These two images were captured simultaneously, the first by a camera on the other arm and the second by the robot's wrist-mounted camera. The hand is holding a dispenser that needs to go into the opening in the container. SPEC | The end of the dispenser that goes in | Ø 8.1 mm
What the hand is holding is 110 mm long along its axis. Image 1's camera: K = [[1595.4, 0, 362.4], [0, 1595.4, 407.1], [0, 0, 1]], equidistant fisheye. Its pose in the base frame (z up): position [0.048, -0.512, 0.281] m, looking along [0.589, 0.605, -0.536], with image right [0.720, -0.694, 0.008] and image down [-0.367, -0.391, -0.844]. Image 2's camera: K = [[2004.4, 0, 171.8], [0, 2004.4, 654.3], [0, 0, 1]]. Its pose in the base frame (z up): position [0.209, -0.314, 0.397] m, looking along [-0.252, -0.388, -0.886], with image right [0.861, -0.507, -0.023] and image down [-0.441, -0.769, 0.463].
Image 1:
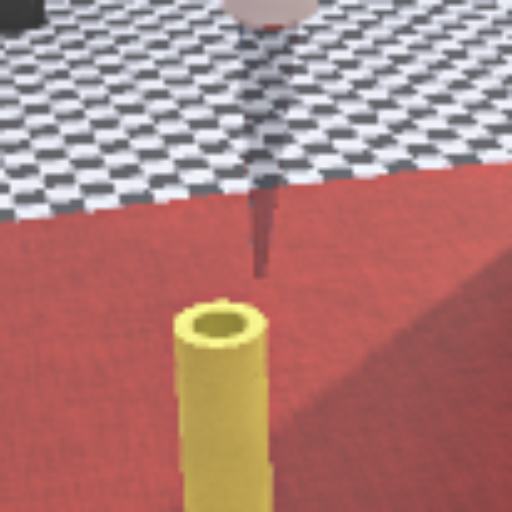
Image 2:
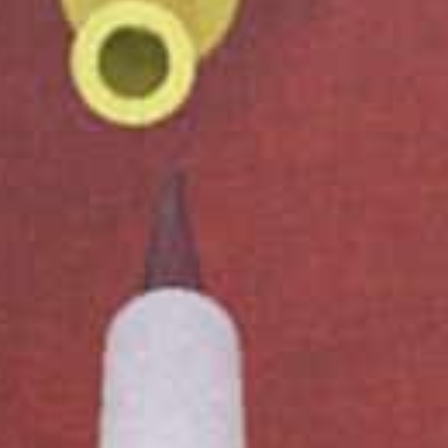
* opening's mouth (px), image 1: [219, 323]
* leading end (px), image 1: [259, 274]
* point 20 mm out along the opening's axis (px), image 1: [214, 202]
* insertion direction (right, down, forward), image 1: [-0.01, 0.84, 0.54]
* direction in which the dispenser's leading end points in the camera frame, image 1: [-0.06, 0.76, 0.64]
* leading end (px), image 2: [172, 173]
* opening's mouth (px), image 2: [133, 62]
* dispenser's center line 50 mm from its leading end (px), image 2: [172, 389]
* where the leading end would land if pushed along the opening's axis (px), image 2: [174, 146]
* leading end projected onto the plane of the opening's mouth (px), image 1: [262, 351]
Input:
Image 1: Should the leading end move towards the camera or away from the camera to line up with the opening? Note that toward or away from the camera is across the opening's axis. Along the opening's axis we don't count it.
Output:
away
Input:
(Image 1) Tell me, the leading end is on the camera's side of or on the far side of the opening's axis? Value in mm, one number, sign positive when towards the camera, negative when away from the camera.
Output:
9
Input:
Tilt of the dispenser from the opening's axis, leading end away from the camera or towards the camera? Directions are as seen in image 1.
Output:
away
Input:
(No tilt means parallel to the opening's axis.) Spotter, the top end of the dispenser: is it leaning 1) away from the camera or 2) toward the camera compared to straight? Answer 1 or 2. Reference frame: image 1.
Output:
2
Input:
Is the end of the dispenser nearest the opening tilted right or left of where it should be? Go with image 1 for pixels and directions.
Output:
left
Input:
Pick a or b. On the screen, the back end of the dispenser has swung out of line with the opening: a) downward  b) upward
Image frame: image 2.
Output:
a
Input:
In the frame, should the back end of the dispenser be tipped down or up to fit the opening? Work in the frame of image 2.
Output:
up
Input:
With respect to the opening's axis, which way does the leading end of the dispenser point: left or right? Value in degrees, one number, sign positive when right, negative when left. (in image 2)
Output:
-1
